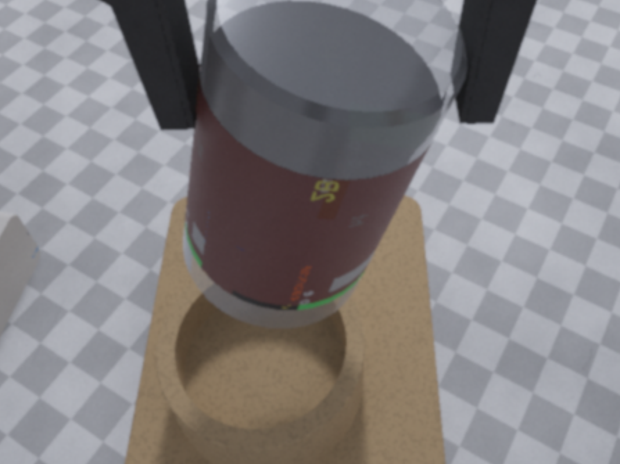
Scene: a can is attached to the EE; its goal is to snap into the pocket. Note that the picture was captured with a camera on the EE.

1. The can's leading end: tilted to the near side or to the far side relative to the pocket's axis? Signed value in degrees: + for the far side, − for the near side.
3
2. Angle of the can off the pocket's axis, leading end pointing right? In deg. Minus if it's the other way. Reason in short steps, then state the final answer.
Leading end at (275, 247)
50 mm back along its center line: (308, 136)
If it were straight, that would be at (259, 133)
The difference has a component of 47.6 px right
At about 4.29 px/mm, that's 47.6 / 4.29 = 11.1 mm
Its top leans asin(11.1 / 50) = 13° that way, so its leading end points left
=> -13
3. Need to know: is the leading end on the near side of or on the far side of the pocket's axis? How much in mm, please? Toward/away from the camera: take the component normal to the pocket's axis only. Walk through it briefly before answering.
Leading end at (275, 247), pocket at (261, 341)
Gap along the axis ≈ 32.2 mm
Pushed straight in, it lands at (282, 299)
Its miss has a component of 37.2 px to the far side
Scale that way ≈ 2.85 px/mm
Offset = 37.2 / 2.85 = 13.1 mm
=> 13.1 mm to the far side
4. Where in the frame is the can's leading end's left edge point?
(190, 253)
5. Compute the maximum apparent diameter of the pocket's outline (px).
174
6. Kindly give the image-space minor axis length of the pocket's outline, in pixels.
158
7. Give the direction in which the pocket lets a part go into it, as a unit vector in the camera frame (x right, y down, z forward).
[0.00, 0.62, 0.78]
